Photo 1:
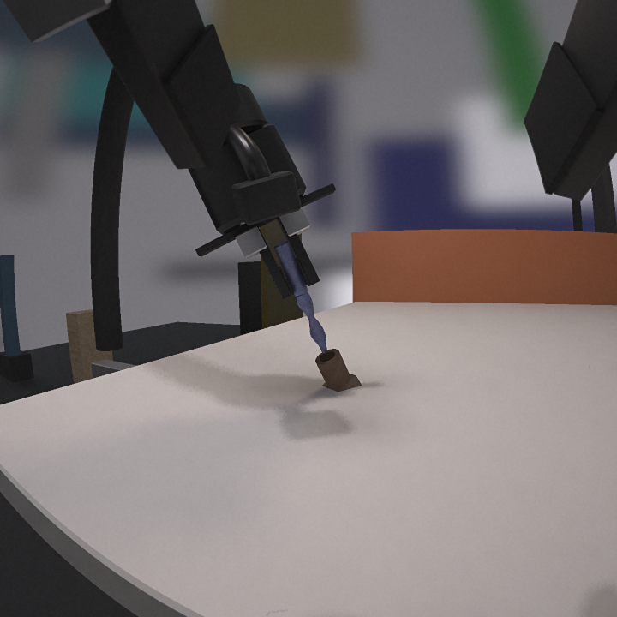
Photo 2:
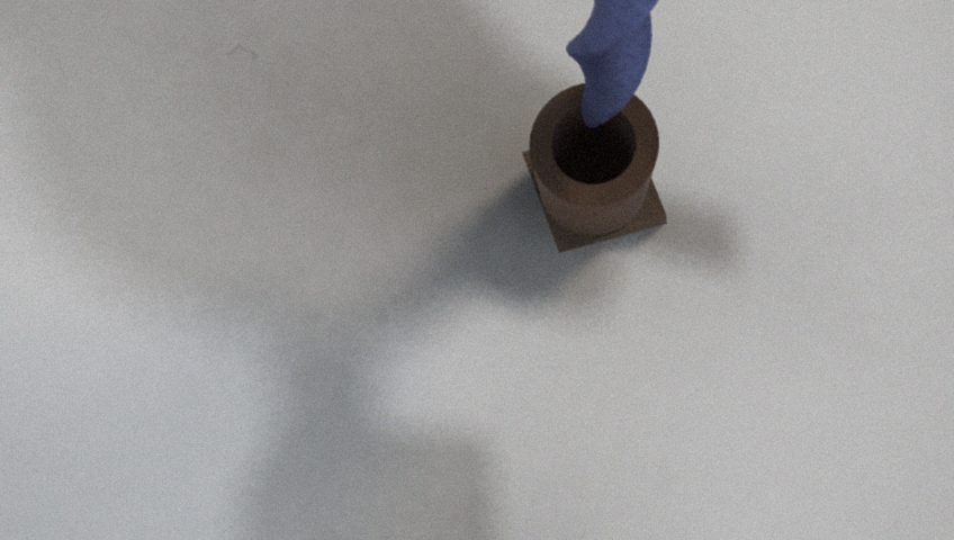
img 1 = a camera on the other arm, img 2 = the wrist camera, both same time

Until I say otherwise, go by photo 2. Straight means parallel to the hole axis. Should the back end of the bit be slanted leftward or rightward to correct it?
It should be slanted leftward.
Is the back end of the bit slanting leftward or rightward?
It slants rightward.
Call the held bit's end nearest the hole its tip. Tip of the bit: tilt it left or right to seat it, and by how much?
Right by 3°
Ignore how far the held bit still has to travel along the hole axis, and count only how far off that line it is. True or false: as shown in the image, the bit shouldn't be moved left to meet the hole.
False
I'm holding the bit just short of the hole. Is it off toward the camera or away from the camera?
It's off away from the camera.
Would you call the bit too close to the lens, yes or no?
No
